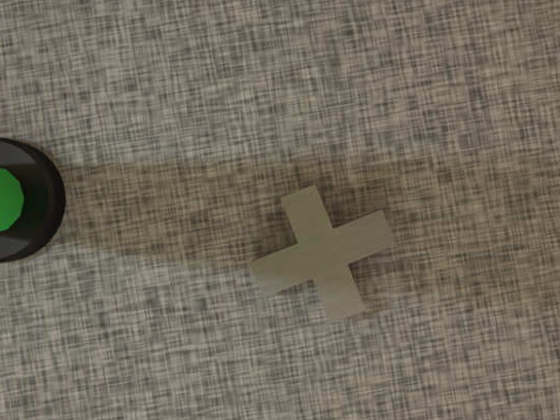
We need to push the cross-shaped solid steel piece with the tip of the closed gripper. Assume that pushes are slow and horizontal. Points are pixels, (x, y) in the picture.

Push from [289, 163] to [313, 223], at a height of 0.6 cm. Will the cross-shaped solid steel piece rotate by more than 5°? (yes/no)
no
